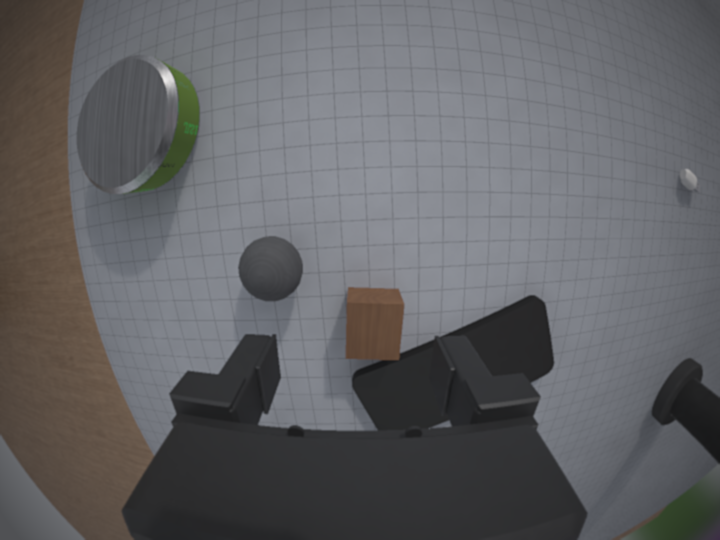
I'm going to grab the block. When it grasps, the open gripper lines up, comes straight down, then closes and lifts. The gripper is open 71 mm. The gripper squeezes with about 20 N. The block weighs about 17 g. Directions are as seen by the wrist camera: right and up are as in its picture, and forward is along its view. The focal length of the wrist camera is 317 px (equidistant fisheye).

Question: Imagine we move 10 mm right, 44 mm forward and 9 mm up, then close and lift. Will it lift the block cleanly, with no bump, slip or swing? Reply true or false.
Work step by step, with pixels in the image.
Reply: Open fingertips: (313, 322) and (432, 323)
Their height above the table: 14 mm
Way in: clear.
The fingers overlap it by 12 mm from their tips.
Width at the pads: 31 mm
Once gripped, the pads press on it head-on.
Weight: about 17 g
Center of mass: (373, 322), 0 mm horizontally from the middle of where it's gripped
The pads can hold that.
Answer: true
